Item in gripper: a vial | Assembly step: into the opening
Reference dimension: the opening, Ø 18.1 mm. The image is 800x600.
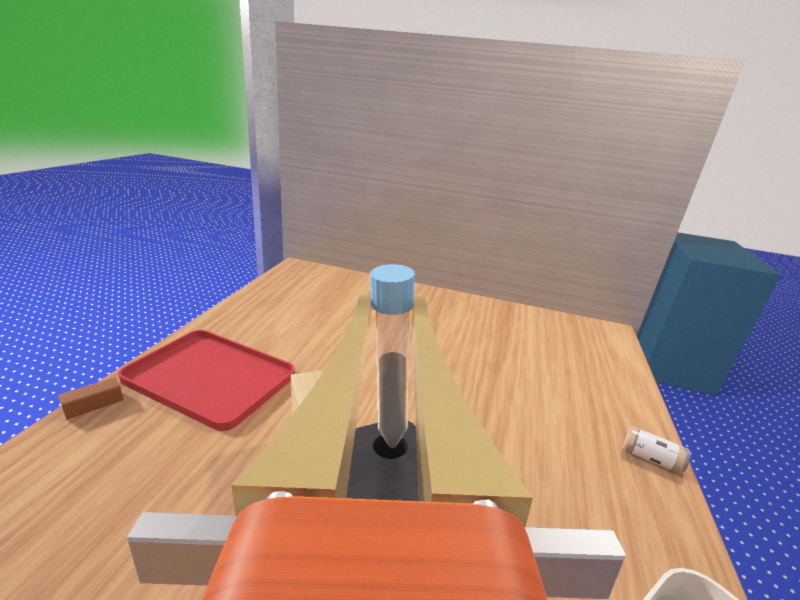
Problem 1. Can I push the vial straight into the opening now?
No. Swing the vial's tail end 3 degrees right and 4 degrees away from the camera, pivoting on its tip. Move the vial 1.3 mm left. Then slide it straight in.
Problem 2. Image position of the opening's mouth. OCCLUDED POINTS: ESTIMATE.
(390, 445)
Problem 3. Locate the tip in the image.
(392, 445)
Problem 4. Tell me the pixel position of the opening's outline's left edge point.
(372, 444)
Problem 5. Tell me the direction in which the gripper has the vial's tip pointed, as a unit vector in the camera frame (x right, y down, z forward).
[-0.01, 0.89, 0.46]
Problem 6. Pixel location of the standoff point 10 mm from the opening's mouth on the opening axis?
(391, 430)
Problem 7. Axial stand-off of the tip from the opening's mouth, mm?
0.3 mm
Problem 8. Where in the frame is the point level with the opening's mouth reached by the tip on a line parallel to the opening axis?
(392, 445)
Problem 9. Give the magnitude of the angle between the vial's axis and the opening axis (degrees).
5 degrees
